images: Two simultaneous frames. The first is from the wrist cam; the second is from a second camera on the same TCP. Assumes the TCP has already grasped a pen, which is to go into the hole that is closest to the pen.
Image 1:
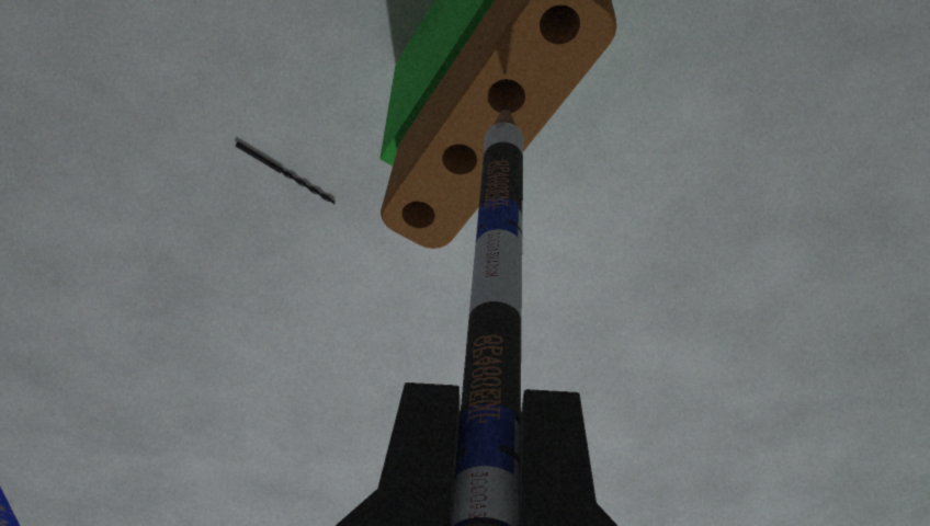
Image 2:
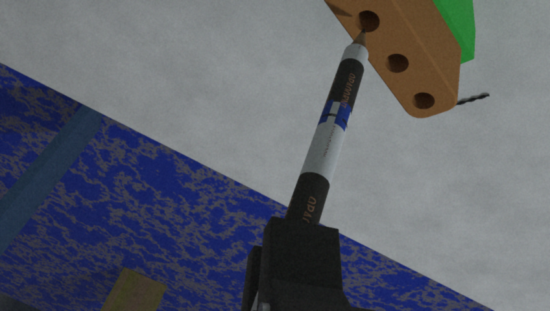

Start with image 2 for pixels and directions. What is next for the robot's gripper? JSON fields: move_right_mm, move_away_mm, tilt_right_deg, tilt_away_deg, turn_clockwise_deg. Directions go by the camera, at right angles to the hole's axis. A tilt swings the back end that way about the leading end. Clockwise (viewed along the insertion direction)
{"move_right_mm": 0.2, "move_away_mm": 0.0, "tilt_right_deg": 0, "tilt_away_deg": 0, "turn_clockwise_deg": 0}
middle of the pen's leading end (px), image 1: (505, 106)
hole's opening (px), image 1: (506, 96)
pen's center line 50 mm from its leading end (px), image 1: (500, 208)
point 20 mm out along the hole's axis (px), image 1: (504, 130)
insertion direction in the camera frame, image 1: [0.07, -0.63, 0.77]
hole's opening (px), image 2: (367, 21)
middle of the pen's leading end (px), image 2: (364, 29)
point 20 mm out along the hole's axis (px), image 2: (358, 47)
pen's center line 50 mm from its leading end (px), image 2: (339, 104)
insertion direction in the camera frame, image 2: [0.31, -0.73, 0.61]
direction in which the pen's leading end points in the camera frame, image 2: [0.31, -0.73, 0.62]
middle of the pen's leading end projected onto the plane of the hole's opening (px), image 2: (366, 21)
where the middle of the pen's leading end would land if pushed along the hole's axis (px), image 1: (506, 96)
